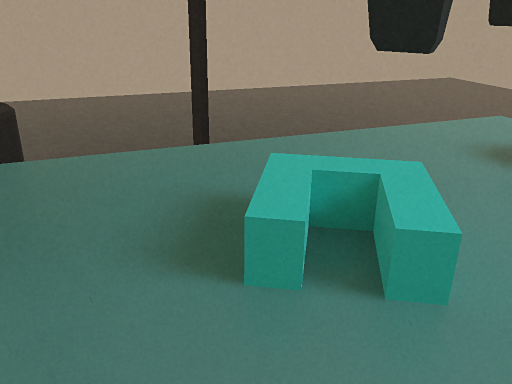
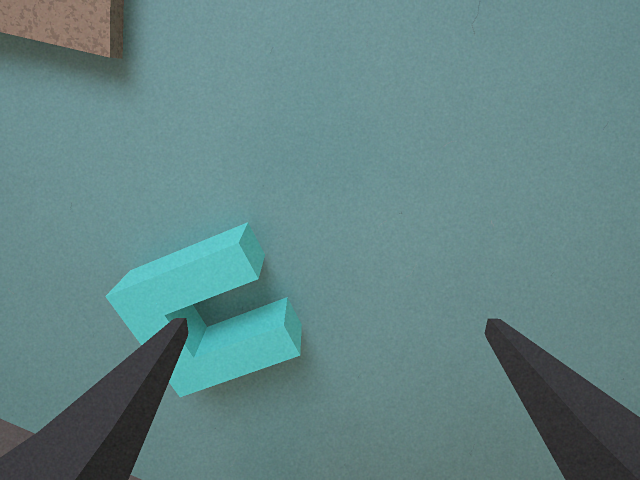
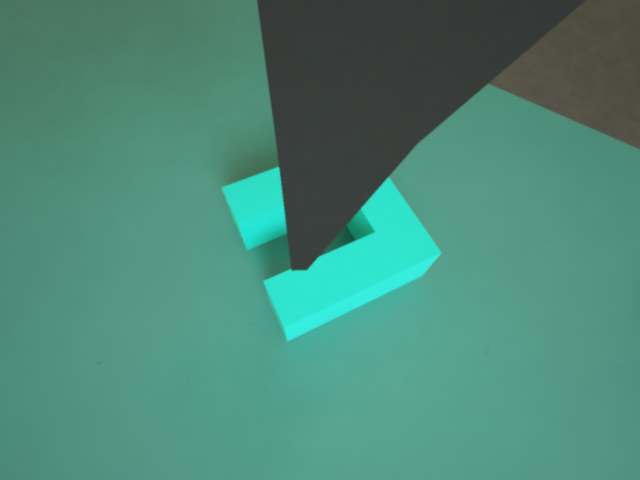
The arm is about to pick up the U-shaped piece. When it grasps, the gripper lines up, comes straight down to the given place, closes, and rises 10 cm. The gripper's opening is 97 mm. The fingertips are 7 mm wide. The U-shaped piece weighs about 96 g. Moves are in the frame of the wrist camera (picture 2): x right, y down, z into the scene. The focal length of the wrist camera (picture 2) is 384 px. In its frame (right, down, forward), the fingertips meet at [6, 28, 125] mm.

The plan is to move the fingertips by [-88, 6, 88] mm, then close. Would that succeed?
Yes

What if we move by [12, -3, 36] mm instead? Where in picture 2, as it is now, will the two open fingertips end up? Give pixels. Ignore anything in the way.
[245, 299] and [477, 300]

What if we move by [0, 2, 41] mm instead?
[220, 308] and [445, 309]

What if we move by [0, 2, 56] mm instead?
[228, 303] and [434, 304]

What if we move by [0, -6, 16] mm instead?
[202, 298] and [467, 299]
